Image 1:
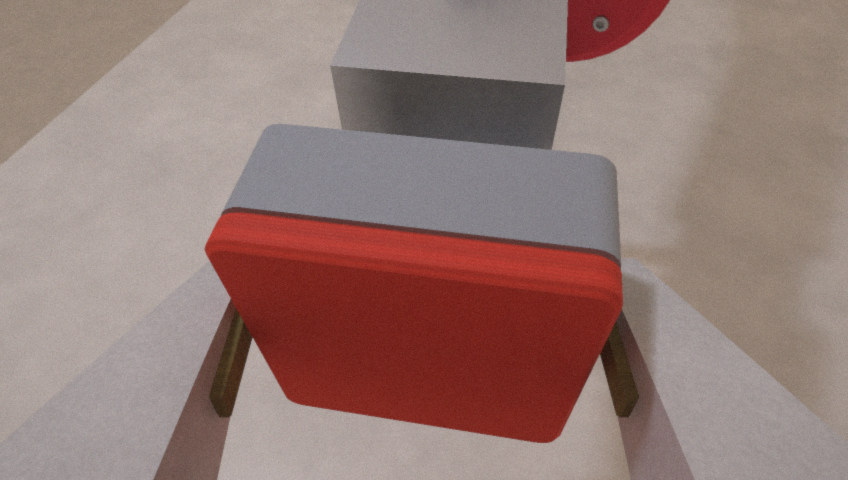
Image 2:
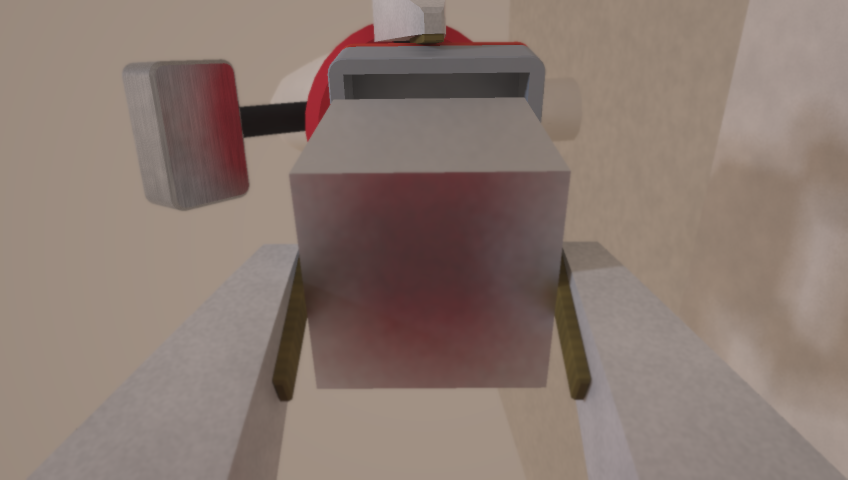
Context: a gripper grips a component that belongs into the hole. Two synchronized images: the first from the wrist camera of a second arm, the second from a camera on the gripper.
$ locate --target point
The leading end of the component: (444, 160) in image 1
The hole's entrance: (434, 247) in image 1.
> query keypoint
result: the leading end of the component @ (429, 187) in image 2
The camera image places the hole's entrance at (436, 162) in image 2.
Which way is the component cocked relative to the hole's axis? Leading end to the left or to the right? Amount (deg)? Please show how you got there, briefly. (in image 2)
Leading end at (429, 187)
30 mm back along its center line: (430, 247)
If it were straight, that would be at (429, 247)
The difference has a component of 0.1 px to the right
At about 5.29 px/mm, that's 0.1 / 5.29 = 0.0 mm
Its tail end leans asin(0.0 / 30) = 0° that way
=> 0°

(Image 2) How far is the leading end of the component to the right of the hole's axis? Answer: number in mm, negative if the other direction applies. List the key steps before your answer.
Leading end at (429, 187), hole at (436, 162)
Gap along the axis ≈ 20.9 mm
Pushed straight in, it lands at (429, 157)
Its miss has a component of 7.2 px to the left
Scale that way ≈ 3.72 px/mm
Offset = 7.2 / 3.72 = 1.9 mm
=> -1.9

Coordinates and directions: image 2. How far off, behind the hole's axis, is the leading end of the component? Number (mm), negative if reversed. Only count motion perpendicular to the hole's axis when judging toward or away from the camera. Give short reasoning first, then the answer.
Image 2: leading end at (429, 187), hole at (436, 162)
Image 1: leading end at (444, 160), hole at (434, 247)
Let g be the gap along the axis, d the offset away from image 2's camera, and s the offset to the right in image 2
s ≈ -1.9 mm
In image 2 it looks 5.8 mm out along the axis: 0.34 g + 0.94 d + 0.02 s = 5.8
In image 1 it looks 17.9 mm out along the axis: 0.81 g + 0.06 d - 0.59 s = 17.9
Solving: g = 20.8 mm, d = -1.3 mm
=> -1.3

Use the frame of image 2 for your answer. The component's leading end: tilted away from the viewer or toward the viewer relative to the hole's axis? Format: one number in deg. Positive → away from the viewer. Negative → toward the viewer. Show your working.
Leading end at (429, 187)
30 mm back along its center line: (430, 247)
If it were straight, that would be at (429, 247)
The difference has a component of 0.0 px away from the viewer
At about 4.65 px/mm, that's 0.0 / 4.65 = 0.0 mm
Its tail end leans asin(0.0 / 30) = 0° that way
=> 0
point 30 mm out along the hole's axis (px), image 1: (456, 138)
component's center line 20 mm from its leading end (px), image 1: (457, 98)
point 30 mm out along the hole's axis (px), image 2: (438, 208)
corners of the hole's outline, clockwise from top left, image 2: (343, 74), (529, 72), (517, 238), (355, 239)
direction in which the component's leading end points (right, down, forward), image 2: [0.00, -0.46, 0.89]
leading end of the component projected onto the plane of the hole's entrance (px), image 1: (427, 240)
